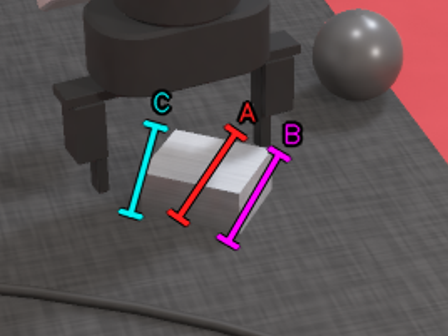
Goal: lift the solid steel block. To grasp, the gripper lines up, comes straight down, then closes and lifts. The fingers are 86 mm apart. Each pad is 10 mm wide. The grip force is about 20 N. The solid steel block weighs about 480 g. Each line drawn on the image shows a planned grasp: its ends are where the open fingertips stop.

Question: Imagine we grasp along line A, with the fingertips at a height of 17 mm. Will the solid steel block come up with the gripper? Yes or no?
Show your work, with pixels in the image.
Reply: Open fingertips: (178, 217) and (235, 132)
Way in: clear.
The fingers overlap it by 8 mm from their tips.
Width at the pads: 45 mm
Once gripped, the pads press on it head-on.
Weight: about 480 g
Center of mass: (206, 181), 1 mm horizontally from the middle of where it's gripped
The pads can hold that.
Answer: Yes
